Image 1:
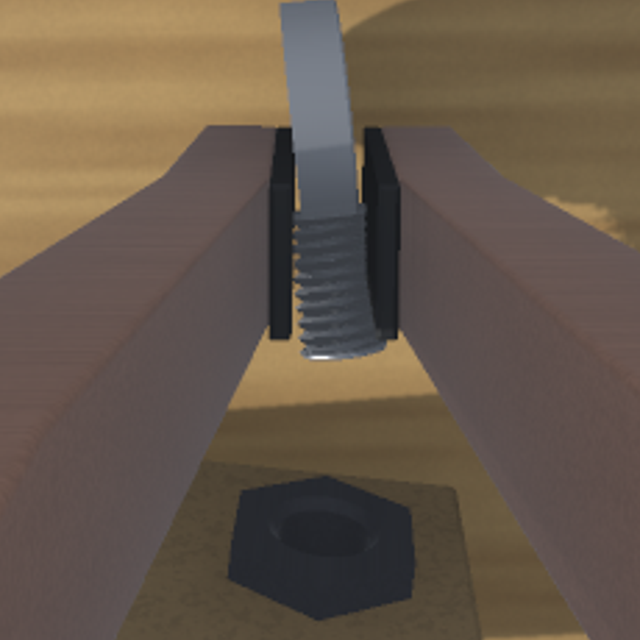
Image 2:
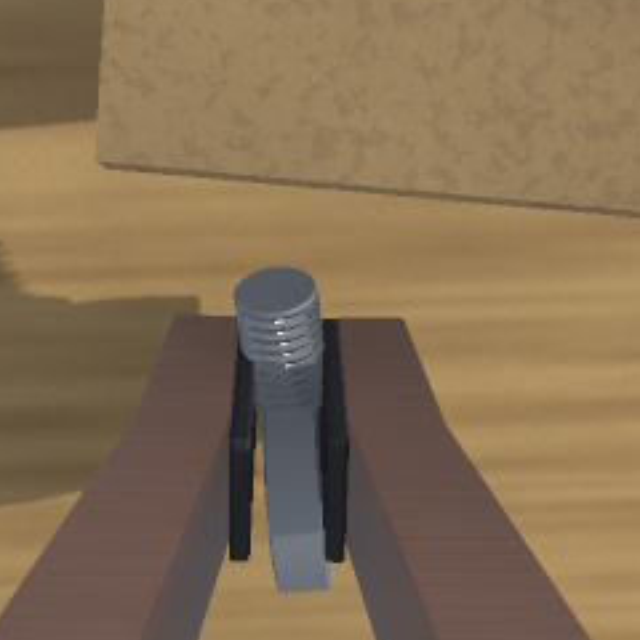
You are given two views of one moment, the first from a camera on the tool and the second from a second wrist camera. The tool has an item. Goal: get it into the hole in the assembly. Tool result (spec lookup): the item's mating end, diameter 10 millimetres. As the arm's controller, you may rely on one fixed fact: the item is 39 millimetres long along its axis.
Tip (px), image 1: x=344, y=351
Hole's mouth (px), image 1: x=324, y=525
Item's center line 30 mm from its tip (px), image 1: x=315, y=81
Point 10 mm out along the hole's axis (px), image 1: x=334, y=440
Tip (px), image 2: x=275, y=289
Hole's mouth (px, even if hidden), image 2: x=295, y=117
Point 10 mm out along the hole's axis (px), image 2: x=285, y=204
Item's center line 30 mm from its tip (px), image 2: x=300, y=480
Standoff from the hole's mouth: 20.4 mm
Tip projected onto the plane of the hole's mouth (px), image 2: x=294, y=117
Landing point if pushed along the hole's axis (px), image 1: x=325, y=525
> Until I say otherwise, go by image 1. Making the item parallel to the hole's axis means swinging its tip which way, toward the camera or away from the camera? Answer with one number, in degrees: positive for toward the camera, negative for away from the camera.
-11
